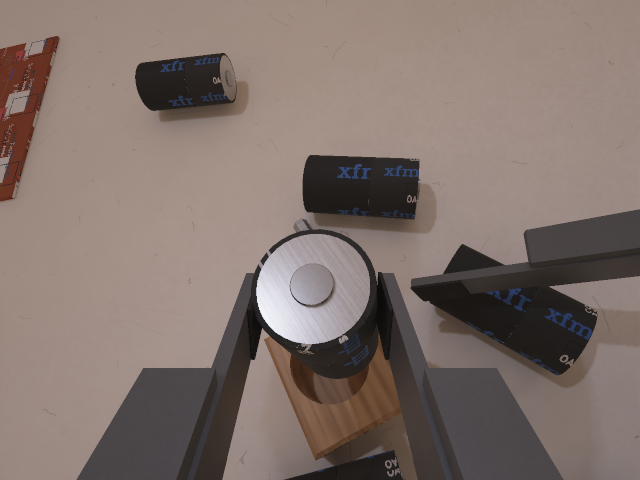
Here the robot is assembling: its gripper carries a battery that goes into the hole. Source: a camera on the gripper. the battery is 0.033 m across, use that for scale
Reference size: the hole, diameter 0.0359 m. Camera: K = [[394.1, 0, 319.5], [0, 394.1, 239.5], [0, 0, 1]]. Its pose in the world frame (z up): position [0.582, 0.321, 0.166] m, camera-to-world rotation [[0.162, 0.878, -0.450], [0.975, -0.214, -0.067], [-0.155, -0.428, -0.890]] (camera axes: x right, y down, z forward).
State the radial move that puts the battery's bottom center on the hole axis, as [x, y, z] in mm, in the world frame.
[5.0, -7.5, 0.0]
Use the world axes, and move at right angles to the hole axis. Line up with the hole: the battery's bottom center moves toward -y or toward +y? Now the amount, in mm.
7.5 mm -y
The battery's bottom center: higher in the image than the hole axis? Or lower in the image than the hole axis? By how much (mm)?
6.2 mm higher
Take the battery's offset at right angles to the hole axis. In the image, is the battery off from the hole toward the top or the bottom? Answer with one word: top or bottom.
top
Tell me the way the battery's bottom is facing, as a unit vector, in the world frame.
[-0.01, -0.01, -1.00]
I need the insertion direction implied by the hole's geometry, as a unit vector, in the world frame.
[0.00, 0.00, -1.00]
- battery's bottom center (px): [336, 335]
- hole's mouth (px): [329, 361]
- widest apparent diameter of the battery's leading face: 84 px
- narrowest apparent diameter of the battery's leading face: 82 px
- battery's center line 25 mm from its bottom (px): [329, 319]
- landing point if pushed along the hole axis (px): [343, 347]
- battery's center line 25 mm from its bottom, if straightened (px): [328, 319]
